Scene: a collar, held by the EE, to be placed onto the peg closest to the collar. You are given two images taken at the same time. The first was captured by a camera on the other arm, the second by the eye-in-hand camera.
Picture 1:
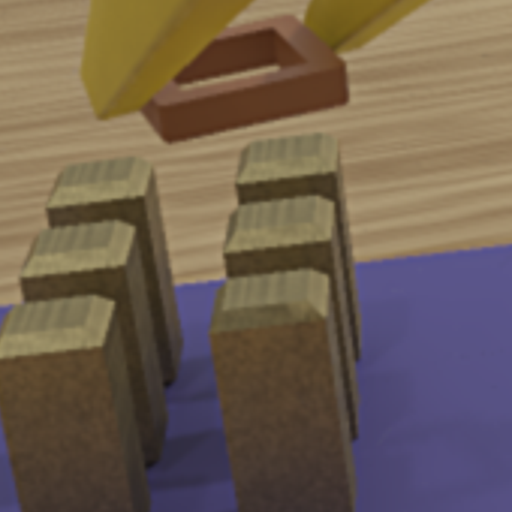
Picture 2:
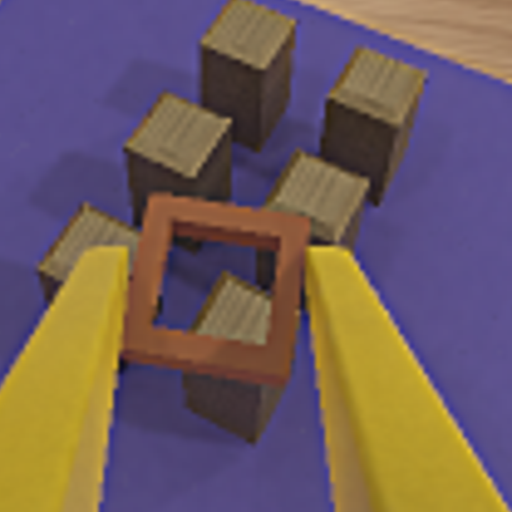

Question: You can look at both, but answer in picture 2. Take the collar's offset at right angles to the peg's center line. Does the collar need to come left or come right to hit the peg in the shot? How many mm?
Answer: Right, 3.8 mm
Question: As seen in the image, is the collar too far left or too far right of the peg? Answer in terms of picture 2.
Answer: Too far left
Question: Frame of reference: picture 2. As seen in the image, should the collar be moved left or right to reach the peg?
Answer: Right
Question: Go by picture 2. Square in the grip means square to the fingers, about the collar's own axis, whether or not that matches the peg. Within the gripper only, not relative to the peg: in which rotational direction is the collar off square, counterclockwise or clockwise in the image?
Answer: Clockwise
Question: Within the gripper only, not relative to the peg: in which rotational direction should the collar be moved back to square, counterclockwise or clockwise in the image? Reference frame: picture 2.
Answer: Counterclockwise
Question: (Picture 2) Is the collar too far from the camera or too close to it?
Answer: Too close to the camera, by 8.4 mm.
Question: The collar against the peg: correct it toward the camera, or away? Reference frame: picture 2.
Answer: away
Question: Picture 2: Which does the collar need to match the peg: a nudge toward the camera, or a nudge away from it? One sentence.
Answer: It needs a nudge away from the camera.
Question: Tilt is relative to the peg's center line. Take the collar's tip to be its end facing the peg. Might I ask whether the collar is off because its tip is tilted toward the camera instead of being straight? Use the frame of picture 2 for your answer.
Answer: No
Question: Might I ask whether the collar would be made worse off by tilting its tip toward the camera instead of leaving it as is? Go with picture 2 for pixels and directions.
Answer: No
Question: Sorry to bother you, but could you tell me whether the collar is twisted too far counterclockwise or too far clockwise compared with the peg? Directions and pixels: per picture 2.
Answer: Counterclockwise
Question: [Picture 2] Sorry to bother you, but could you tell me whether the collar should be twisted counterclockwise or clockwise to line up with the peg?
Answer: Clockwise
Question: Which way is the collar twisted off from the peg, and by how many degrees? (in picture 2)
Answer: Counterclockwise, 19°
